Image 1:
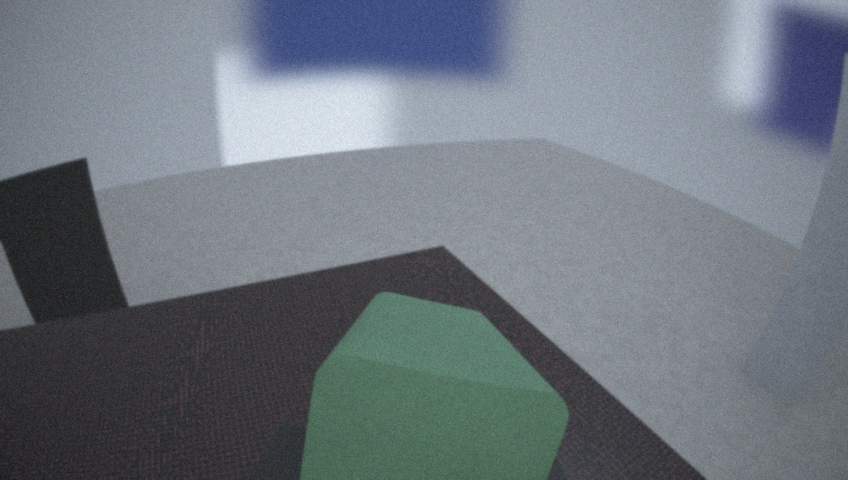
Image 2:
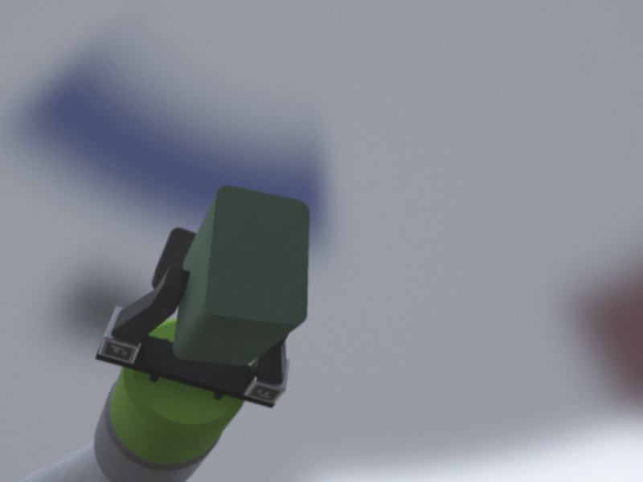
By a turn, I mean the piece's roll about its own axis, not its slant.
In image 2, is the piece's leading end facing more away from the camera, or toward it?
Toward

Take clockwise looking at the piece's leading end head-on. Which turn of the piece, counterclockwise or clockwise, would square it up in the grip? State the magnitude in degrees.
Clockwise, 10.7°
